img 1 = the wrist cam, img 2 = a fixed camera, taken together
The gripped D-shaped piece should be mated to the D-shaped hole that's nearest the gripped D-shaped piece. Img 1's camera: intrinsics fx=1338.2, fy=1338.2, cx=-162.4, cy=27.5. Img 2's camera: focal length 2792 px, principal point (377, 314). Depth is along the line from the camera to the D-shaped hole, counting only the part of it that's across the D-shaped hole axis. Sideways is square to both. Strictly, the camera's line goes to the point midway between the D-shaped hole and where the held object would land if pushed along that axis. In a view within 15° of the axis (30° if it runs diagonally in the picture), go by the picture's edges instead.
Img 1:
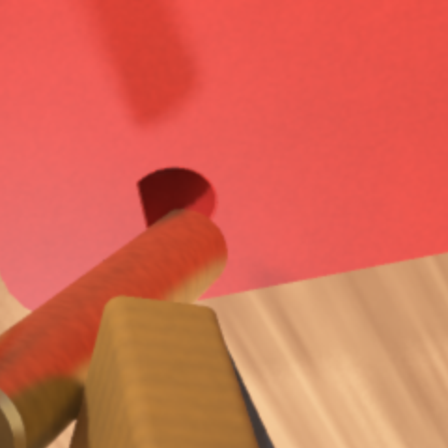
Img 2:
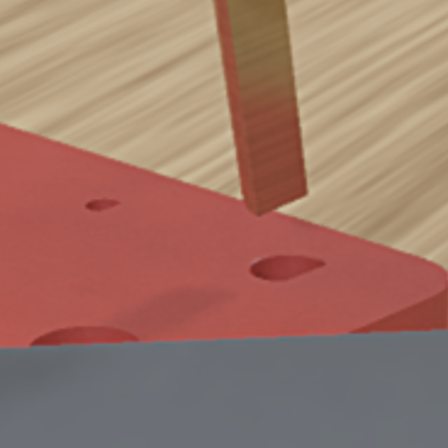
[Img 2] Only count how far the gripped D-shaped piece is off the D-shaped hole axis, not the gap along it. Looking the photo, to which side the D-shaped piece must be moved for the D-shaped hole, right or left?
Right
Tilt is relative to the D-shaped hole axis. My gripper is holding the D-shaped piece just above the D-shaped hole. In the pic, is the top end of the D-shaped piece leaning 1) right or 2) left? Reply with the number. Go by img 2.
2
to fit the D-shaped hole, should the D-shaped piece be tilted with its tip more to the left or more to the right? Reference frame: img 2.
left
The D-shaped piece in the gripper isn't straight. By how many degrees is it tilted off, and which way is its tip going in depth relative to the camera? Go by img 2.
34°, tip away from the camera
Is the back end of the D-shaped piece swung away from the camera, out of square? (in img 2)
No
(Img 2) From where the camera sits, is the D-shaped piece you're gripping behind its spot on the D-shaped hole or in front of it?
In front
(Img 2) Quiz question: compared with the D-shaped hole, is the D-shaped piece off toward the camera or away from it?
Toward it
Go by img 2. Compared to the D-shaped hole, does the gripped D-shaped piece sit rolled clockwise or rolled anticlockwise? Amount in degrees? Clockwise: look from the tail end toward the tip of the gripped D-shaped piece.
clockwise, 22 degrees
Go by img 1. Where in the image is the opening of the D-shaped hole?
(171, 205)
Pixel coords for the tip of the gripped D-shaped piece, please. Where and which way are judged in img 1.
(187, 248)
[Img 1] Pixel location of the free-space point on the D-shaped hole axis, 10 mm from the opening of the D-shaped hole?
(188, 260)
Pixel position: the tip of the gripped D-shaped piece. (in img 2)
(275, 195)
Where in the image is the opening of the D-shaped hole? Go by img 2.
(287, 267)
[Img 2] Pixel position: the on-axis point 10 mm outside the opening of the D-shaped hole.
(285, 192)
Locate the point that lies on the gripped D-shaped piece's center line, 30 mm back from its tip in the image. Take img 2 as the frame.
(255, 42)
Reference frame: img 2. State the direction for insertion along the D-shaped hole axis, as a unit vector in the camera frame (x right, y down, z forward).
[0.01, 0.92, 0.38]
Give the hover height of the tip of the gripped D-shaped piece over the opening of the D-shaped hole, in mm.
10 mm
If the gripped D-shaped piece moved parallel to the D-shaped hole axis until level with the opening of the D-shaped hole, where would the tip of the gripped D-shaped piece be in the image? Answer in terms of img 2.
(277, 270)
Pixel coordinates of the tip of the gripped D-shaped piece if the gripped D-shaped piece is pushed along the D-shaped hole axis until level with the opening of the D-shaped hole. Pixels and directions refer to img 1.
(170, 193)
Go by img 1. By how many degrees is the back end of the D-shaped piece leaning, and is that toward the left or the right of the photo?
18°, toward the left.
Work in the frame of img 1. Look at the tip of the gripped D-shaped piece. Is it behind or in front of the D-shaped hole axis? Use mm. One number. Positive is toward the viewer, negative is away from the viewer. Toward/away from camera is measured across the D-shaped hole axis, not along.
2
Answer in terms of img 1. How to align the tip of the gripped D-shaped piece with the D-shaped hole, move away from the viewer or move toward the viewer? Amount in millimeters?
away, 2 mm
